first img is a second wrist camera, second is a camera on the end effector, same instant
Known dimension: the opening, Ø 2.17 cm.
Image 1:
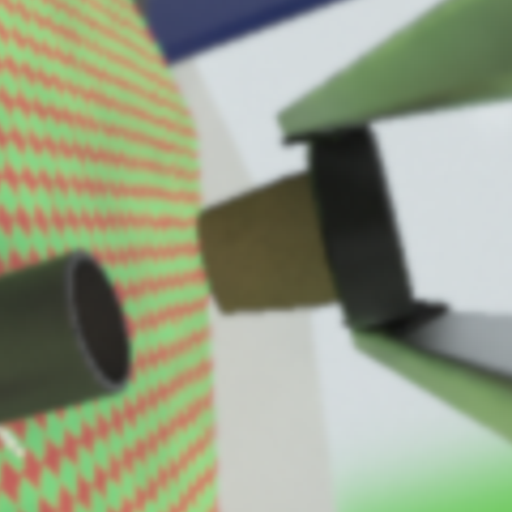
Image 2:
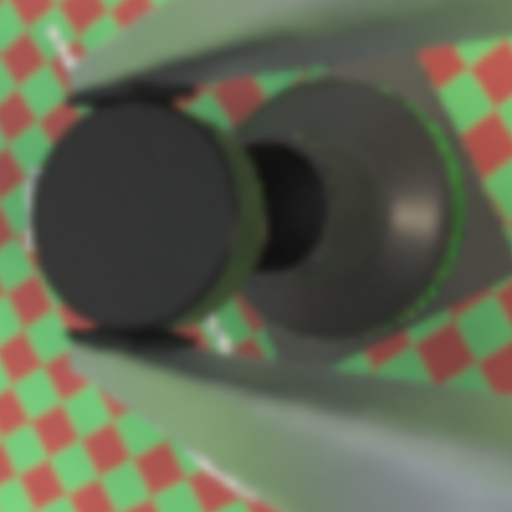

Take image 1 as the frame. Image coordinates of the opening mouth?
[102, 320]
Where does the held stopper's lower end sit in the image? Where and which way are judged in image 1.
[213, 262]
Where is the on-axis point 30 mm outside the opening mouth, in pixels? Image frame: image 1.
[276, 266]
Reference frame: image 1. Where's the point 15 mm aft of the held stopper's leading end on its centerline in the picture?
[304, 240]
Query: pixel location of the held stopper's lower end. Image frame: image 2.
[211, 230]
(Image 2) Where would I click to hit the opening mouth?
[264, 207]
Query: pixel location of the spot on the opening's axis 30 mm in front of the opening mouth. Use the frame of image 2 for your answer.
[198, 206]
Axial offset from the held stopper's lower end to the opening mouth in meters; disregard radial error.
0.0204 m
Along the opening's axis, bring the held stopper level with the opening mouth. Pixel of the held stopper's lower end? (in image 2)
[255, 228]
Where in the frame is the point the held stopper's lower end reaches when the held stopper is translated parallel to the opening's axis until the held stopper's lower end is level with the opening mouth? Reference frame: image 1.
[97, 298]
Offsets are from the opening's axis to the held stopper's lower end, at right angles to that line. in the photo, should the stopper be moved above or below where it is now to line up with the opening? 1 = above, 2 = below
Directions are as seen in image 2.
1
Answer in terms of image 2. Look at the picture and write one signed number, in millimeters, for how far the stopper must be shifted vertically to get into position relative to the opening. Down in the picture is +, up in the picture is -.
-3.4 mm
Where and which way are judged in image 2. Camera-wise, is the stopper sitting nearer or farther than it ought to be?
farther
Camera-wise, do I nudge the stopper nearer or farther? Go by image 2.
nearer
